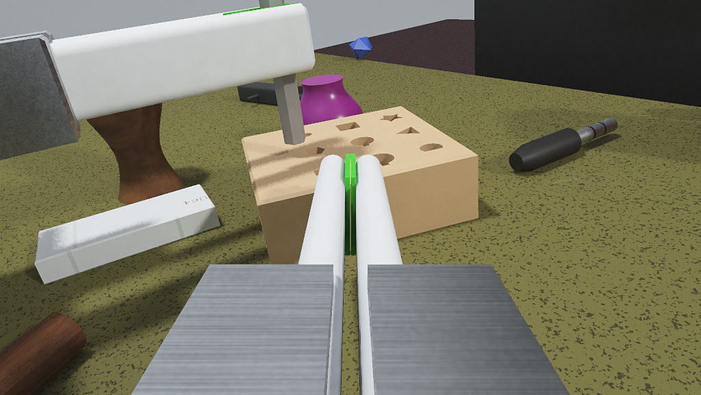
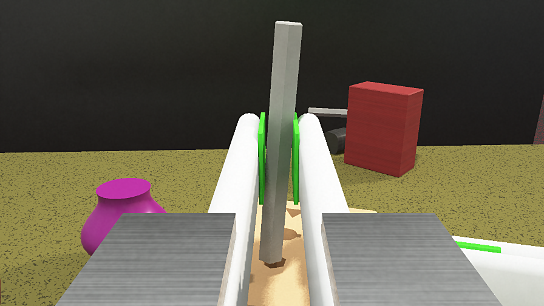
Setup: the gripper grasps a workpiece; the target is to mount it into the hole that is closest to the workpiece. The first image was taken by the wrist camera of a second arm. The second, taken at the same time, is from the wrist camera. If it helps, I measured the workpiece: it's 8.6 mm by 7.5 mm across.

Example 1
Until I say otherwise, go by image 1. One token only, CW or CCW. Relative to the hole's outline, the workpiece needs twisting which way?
CW
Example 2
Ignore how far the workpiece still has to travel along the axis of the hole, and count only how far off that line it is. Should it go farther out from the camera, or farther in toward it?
Farther out from the camera, 1.0 mm.
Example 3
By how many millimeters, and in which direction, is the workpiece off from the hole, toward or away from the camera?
1.0 mm toward the camera
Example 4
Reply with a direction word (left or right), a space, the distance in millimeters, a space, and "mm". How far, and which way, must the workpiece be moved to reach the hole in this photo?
right 6.3 mm
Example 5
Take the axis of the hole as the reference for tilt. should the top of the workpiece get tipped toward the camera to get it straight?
no
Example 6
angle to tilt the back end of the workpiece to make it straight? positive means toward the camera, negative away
-3°
